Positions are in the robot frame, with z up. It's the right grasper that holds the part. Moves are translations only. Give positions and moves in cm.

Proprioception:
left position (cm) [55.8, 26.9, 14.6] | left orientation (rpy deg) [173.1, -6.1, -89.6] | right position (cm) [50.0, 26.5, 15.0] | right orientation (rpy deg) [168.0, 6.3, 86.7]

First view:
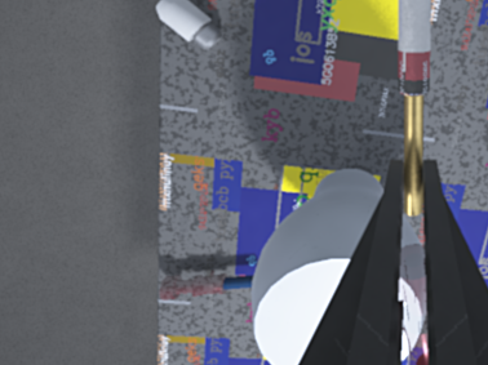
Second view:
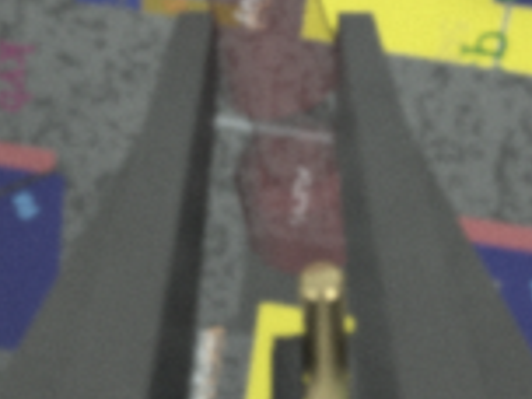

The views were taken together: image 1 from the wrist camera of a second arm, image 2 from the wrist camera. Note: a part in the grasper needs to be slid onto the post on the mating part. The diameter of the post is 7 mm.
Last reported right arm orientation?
[168.0, 6.3, 86.7]
